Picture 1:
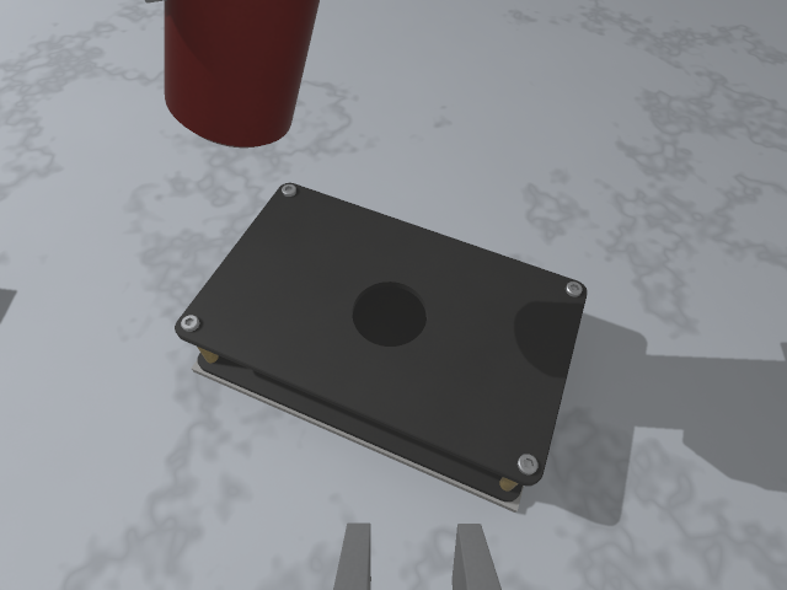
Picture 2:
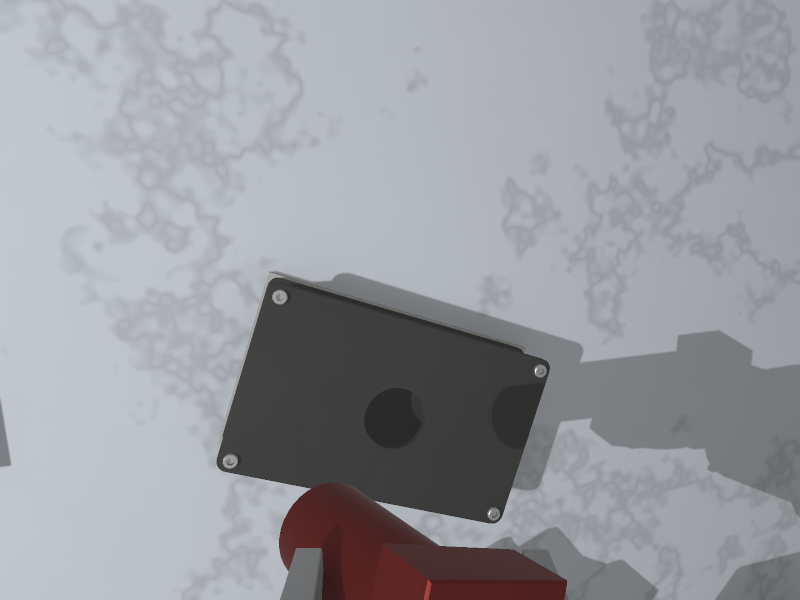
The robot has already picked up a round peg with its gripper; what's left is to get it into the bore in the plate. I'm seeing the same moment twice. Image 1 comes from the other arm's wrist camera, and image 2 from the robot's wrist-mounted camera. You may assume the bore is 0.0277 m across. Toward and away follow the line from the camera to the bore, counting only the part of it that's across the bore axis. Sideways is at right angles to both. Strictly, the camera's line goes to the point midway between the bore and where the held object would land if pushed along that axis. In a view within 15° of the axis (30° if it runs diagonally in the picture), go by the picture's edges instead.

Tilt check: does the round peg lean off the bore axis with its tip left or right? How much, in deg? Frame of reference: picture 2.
left, 19 degrees
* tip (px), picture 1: [230, 113]
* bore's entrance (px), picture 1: [389, 312]
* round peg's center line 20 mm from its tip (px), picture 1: [240, 27]
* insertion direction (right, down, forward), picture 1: [-0.04, 0.54, 0.84]
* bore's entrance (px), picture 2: [395, 418]
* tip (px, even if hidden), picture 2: [324, 529]
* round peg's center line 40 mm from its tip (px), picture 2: [397, 598]
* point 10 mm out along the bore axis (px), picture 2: [400, 426]
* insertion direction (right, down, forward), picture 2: [-0.23, -0.12, 0.97]
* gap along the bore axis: 83.2 mm
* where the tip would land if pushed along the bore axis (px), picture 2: [306, 426]
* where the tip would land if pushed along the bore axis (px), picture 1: [284, 304]

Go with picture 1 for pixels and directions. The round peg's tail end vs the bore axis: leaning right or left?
right
